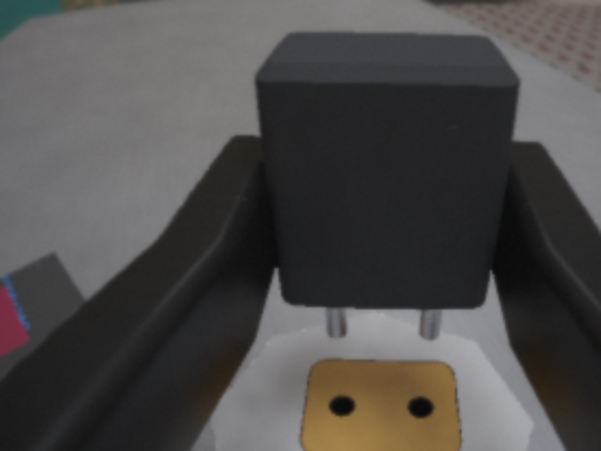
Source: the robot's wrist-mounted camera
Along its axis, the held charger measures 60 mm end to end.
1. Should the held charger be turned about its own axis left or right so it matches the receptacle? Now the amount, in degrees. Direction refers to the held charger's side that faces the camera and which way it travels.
0°

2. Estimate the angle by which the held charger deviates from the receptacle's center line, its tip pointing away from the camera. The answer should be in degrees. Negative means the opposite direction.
0

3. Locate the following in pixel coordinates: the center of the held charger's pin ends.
(383, 334)

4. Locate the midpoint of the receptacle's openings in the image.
(381, 407)

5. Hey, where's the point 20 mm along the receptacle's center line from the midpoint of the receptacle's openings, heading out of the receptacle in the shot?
(382, 358)

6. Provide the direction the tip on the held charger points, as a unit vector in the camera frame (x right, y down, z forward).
[-0.02, 0.90, 0.44]

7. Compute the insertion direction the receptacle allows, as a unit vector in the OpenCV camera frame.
[-0.02, 0.90, 0.44]

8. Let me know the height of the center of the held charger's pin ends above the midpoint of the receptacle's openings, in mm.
27.6 mm

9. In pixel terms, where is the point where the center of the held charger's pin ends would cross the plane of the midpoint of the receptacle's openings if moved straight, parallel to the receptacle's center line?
(381, 405)

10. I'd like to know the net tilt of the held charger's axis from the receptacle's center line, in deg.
0°
